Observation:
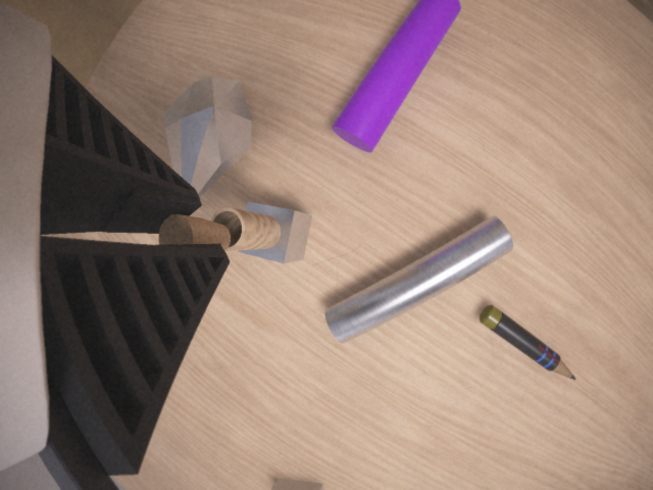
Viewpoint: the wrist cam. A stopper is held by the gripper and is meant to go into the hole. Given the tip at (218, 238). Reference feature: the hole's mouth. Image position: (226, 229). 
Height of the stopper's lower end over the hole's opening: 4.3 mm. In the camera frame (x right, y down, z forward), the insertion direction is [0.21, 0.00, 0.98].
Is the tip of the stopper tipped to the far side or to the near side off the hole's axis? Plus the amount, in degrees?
0 deg

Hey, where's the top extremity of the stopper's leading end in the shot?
(218, 223)

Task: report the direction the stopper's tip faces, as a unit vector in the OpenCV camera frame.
[0.21, 0.00, 0.98]

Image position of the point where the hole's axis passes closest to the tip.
(220, 229)

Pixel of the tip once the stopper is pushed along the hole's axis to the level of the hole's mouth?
(224, 238)
